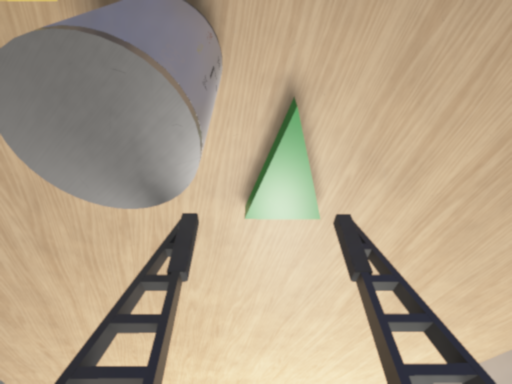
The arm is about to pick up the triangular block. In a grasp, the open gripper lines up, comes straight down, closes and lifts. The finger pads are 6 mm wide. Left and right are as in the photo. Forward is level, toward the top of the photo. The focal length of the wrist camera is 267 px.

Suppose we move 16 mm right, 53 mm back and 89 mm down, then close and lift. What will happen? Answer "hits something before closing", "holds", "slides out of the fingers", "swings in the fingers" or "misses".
holds

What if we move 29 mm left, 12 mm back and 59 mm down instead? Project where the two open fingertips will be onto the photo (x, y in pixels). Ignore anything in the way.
(173, 171) and (273, 172)

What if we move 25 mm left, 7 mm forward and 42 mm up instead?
(118, 283) and (300, 283)
